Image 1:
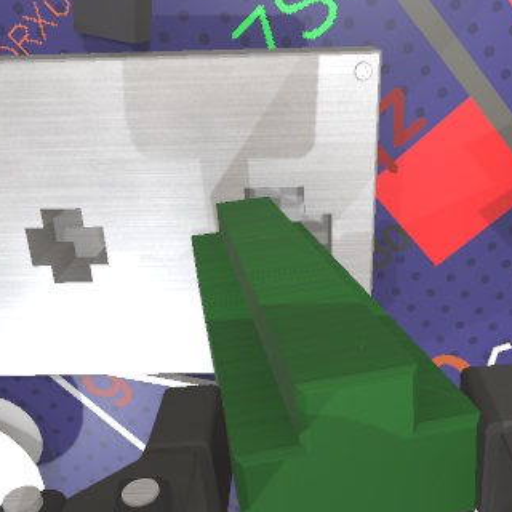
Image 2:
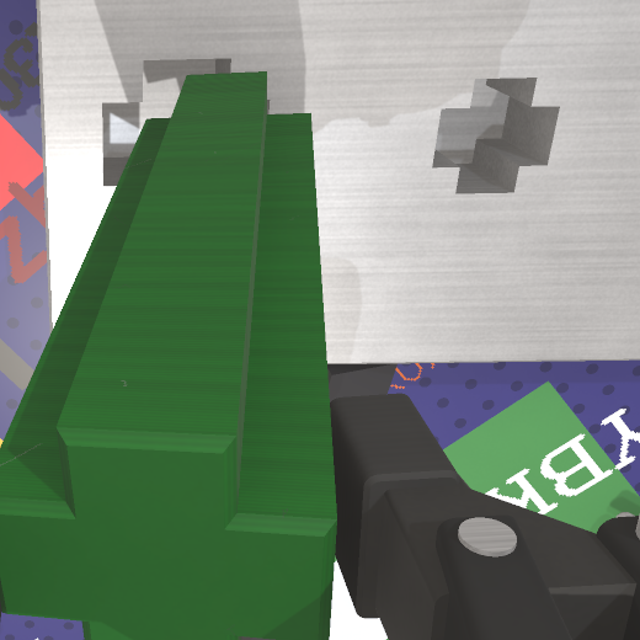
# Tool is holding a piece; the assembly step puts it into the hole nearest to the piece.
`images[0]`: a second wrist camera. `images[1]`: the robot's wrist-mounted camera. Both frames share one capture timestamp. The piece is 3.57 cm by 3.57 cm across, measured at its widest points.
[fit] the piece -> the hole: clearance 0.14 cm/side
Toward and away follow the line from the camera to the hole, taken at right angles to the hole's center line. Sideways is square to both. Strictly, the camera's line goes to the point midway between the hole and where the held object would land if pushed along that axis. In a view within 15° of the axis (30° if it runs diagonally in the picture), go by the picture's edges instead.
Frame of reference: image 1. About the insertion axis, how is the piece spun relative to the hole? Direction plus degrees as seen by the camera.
CCW 4°

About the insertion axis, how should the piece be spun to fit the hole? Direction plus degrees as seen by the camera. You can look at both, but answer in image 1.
CW 4°

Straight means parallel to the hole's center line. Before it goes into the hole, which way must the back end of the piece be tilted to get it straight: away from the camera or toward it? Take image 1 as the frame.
The back end must be tilted 6° away from the camera.

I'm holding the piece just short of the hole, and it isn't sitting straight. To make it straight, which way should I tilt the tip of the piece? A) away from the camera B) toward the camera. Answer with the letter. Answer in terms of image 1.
B

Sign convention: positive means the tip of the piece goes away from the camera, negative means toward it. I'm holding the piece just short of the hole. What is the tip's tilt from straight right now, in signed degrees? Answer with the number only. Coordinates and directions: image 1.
6

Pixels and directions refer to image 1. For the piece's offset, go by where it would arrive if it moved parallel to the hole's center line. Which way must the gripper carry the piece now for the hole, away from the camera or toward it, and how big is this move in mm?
Toward the camera, 1.6 mm.

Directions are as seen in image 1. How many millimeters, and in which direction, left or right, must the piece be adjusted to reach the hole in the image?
8.8 mm, right

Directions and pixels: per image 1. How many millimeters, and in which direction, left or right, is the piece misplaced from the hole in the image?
8.8 mm, left

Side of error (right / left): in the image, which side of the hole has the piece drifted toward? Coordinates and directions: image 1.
Left

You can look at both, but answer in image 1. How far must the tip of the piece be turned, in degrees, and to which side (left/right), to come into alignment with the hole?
10 degrees, right

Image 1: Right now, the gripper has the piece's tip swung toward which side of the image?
Left
